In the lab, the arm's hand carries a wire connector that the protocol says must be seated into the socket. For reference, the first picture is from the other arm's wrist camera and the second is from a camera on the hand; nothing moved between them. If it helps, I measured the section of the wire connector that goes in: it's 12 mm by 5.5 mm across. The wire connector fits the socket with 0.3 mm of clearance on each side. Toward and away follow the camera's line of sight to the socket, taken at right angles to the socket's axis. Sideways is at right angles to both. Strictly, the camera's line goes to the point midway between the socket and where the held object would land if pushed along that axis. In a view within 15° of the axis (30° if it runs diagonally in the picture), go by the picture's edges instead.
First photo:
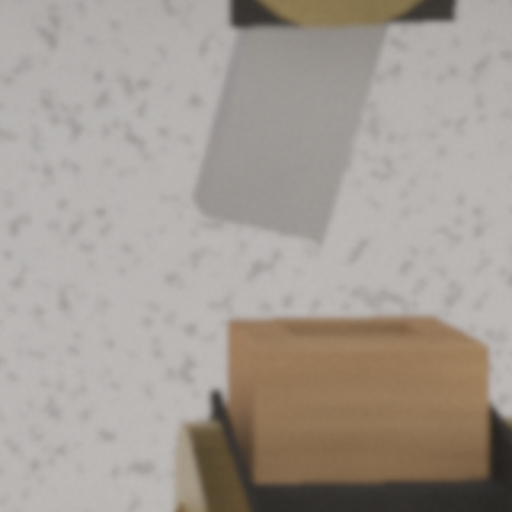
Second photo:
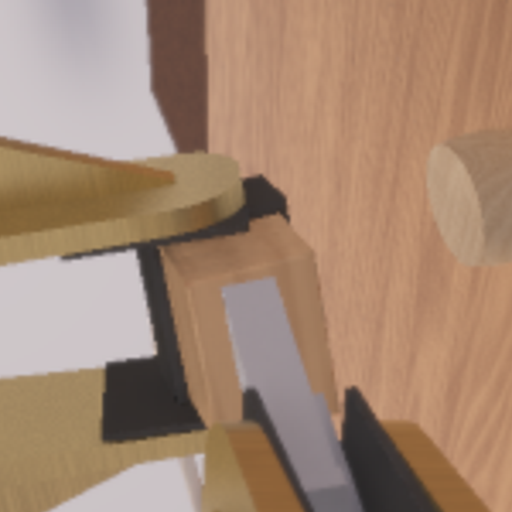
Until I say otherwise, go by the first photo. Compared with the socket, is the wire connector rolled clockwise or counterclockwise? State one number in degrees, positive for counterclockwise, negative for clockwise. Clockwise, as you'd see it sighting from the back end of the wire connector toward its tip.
2
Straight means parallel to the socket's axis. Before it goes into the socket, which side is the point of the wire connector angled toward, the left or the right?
It's angled toward the left.
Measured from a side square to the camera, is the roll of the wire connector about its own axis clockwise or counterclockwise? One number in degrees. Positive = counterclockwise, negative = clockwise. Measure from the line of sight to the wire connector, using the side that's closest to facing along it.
15
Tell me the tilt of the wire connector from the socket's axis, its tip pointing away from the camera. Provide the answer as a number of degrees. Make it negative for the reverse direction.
6
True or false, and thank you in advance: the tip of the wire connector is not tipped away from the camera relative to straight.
False
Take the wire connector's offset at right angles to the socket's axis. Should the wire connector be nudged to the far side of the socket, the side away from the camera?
Yes
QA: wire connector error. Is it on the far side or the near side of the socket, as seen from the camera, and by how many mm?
Near side, 5.4 mm
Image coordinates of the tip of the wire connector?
x=256, y=222
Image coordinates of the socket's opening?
x=350, y=329
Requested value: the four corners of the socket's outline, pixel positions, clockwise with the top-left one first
x=281, y=325, x=404, y=323, x=423, y=334, x=294, y=336
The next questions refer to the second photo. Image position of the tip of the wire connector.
x=254, y=323
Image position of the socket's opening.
x=265, y=351
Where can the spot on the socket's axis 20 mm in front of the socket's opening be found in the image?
x=327, y=437
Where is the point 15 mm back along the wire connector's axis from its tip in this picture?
x=283, y=423
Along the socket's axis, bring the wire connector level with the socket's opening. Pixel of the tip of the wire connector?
x=224, y=282
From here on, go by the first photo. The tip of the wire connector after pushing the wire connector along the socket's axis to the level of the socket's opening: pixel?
x=255, y=337
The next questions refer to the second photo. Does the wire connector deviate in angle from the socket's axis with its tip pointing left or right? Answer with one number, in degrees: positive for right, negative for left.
13
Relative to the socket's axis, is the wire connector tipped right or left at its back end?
Left
